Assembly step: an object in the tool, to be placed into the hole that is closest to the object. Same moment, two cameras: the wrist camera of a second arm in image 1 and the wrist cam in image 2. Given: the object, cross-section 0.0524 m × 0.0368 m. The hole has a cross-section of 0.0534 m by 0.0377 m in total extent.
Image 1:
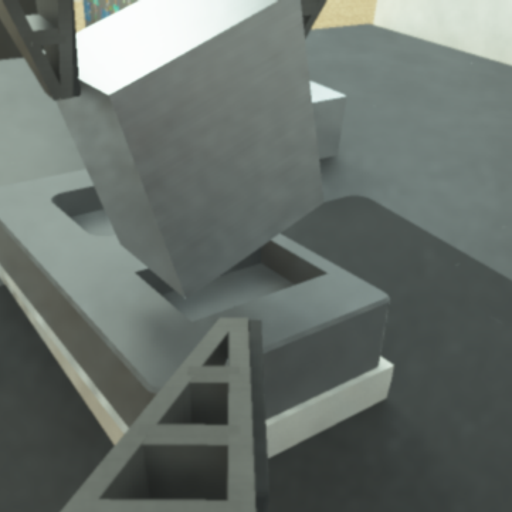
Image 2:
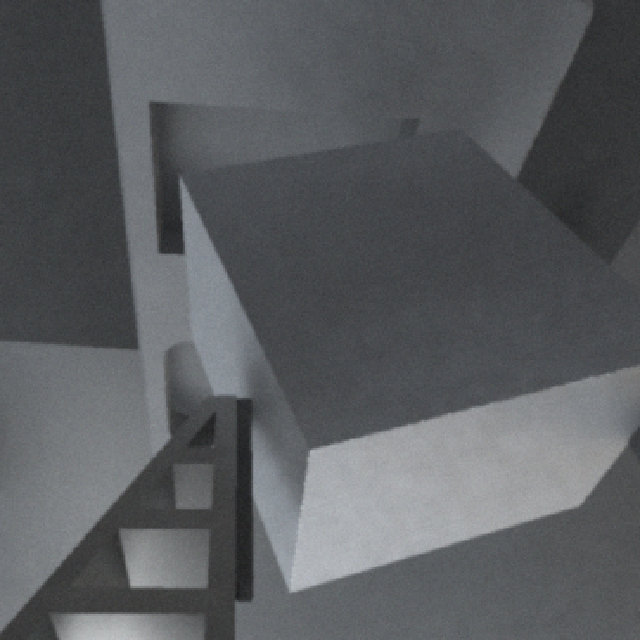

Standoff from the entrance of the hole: 21.0 mm
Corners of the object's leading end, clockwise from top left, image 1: (120, 244), (248, 162), (324, 202), (186, 299)
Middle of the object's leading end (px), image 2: (316, 240)
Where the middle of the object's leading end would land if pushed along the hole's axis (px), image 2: (311, 175)

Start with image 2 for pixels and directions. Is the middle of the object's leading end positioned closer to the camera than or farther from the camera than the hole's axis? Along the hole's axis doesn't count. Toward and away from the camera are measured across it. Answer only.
Closer

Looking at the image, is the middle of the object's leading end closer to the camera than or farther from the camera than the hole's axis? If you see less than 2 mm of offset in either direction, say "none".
Closer
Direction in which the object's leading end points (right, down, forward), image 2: [-0.30, -0.74, 0.60]
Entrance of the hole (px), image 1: (231, 272)

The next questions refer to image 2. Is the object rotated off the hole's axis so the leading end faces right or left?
Left
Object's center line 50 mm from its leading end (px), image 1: (174, 63)
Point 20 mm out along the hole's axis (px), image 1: (230, 216)

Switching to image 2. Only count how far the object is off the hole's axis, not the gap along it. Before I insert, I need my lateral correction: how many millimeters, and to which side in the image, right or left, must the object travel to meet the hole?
7.8 mm, left

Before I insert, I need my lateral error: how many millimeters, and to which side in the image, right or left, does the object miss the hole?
7.8 mm, right
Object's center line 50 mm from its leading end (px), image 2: (440, 432)
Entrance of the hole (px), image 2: (275, 193)

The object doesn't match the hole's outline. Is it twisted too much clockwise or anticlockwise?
anticlockwise

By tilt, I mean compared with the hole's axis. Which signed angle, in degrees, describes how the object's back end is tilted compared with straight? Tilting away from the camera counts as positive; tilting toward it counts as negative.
-2°

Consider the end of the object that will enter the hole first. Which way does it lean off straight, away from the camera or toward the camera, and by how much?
Away from the camera, 2°
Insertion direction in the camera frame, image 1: [0.00, 0.83, 0.56]
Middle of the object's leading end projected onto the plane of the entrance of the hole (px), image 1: (221, 284)
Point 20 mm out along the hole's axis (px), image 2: (277, 254)
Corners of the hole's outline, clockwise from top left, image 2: (148, 101), (420, 118), (376, 265), (158, 253)
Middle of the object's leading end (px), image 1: (220, 223)
